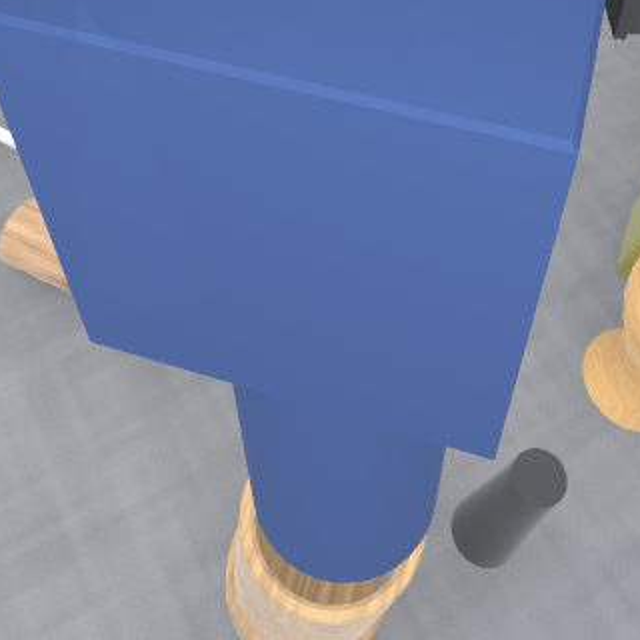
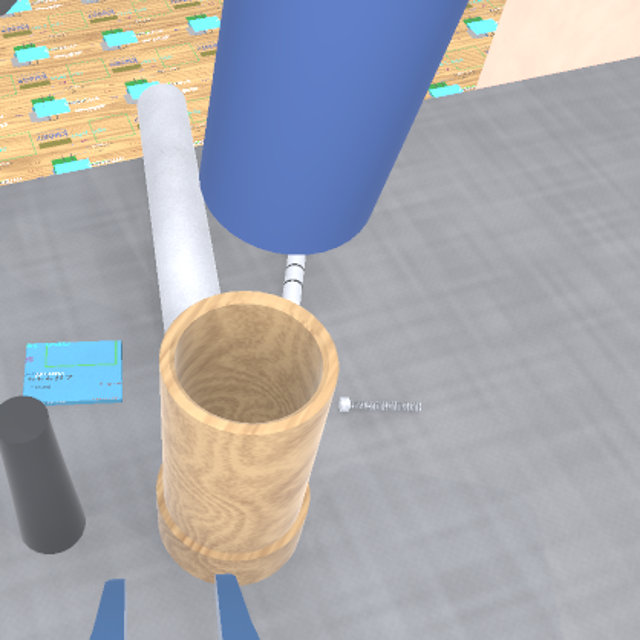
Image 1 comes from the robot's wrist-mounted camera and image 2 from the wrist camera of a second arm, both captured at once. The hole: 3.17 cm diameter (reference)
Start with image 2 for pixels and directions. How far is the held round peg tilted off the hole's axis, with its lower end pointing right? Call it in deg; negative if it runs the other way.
-5

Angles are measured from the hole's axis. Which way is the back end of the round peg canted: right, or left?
It's canted right.

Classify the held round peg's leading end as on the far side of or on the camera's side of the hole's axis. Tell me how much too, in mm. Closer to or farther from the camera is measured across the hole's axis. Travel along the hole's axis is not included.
far side, 4.4 mm

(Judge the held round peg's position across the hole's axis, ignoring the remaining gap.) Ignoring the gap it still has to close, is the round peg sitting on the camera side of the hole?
No

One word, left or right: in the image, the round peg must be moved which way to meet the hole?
left

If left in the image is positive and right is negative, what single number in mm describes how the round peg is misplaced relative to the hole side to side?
-2.6 mm

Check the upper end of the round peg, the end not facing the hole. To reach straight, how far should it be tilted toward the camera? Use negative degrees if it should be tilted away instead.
-8°

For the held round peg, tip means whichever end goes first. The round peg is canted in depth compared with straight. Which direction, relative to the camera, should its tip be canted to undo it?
Toward the camera
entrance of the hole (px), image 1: (333, 515)
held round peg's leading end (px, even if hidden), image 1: (344, 488)
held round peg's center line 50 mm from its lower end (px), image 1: (345, 339)
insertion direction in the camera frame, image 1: [-0.11, 0.59, 0.80]
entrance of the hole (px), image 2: (248, 357)
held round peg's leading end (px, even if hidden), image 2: (285, 190)
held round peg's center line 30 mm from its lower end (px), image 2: (328, 43)
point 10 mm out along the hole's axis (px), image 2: (252, 327)
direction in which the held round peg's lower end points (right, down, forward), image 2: [-0.07, 0.44, 0.89]
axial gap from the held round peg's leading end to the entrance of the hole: 42.0 mm
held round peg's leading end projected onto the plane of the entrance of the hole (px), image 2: (263, 342)
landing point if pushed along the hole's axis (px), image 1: (322, 540)

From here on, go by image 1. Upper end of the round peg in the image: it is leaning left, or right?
left

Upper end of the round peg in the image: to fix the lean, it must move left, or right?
right
